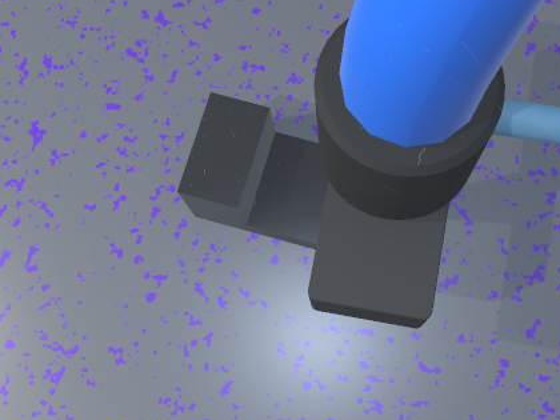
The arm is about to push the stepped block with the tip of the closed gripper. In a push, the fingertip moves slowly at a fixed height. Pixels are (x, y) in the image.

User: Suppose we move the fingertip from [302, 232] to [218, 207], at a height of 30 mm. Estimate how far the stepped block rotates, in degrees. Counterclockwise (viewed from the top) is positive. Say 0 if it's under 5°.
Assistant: -25
